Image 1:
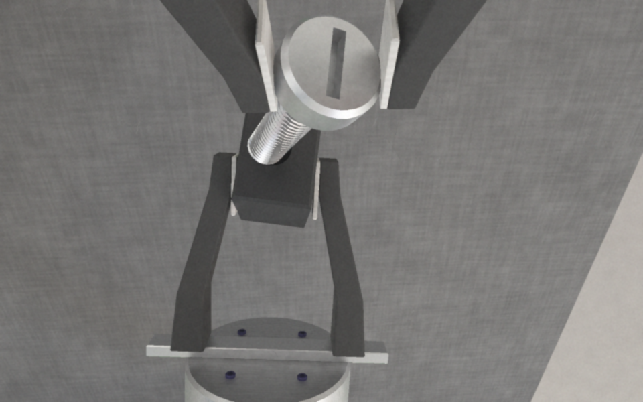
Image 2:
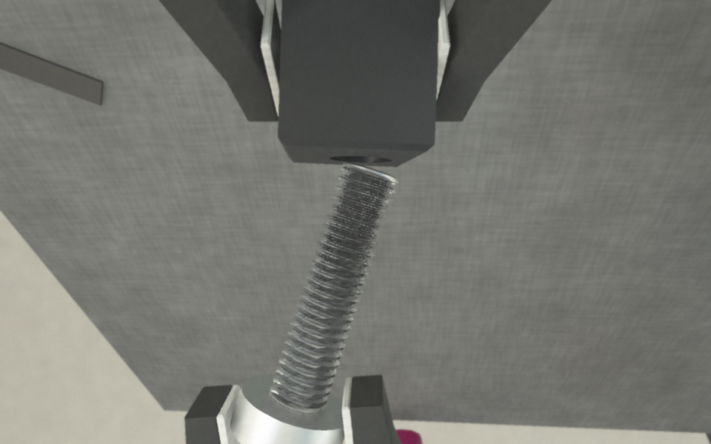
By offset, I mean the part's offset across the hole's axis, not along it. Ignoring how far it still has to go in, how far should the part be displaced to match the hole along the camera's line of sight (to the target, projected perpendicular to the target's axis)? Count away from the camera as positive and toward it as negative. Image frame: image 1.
+1.1 mm
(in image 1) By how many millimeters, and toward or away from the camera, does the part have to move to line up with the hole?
1.1 mm away from the camera.
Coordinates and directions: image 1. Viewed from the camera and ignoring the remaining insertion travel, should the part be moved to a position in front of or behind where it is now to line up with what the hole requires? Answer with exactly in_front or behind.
behind
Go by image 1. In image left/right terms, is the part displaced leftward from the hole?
Yes
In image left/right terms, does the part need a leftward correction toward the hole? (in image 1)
No
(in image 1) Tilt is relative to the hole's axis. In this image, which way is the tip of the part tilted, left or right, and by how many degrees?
Left, 15.9 degrees
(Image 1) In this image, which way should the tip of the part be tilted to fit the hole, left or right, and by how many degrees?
Right, 15.9 degrees
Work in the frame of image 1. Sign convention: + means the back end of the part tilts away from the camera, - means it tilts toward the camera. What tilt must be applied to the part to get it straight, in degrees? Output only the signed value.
+1.7
